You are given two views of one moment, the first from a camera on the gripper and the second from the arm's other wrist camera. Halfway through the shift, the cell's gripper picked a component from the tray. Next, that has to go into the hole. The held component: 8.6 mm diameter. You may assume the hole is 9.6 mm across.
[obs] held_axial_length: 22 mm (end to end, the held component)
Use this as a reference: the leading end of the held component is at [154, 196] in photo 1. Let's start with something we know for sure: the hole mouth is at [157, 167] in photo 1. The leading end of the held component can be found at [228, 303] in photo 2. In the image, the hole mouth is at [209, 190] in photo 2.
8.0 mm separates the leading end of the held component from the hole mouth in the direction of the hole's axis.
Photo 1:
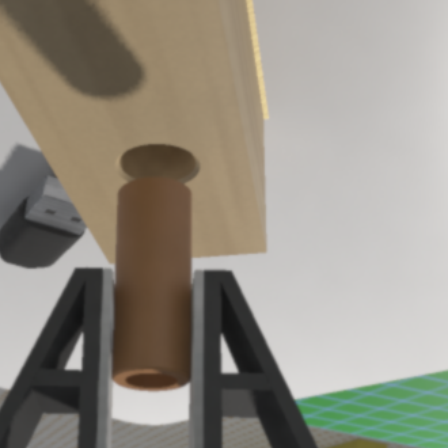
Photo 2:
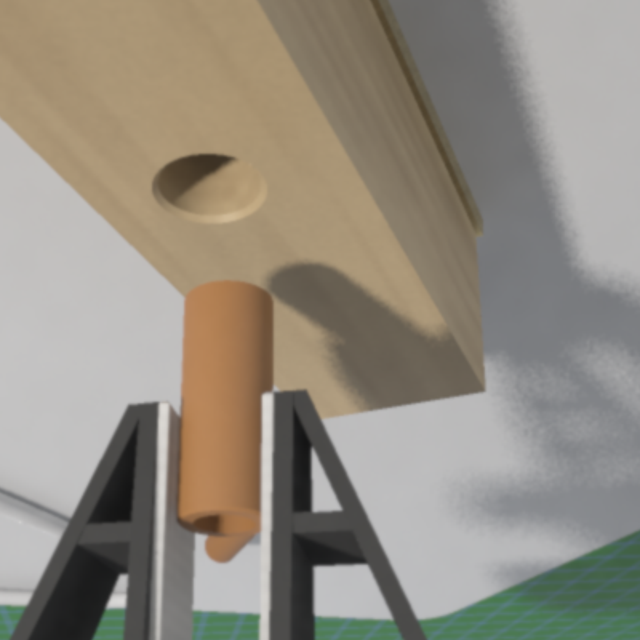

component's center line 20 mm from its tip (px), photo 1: [151, 360]
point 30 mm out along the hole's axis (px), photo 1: [153, 396]
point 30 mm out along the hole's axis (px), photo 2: [200, 497]
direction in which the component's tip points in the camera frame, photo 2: [0.02, -0.95, 0.31]
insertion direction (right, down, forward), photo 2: [0.02, -0.95, 0.31]
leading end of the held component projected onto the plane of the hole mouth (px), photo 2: [230, 231]
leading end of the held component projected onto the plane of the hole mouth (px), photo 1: [156, 135]
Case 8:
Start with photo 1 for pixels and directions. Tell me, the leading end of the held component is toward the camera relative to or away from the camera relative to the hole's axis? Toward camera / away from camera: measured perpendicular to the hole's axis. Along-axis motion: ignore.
toward
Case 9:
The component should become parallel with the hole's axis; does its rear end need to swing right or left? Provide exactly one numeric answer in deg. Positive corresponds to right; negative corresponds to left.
0
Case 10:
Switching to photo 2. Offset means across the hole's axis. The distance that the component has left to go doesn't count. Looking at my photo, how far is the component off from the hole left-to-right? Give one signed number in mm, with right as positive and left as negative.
+2.1 mm
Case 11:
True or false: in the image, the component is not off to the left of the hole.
True
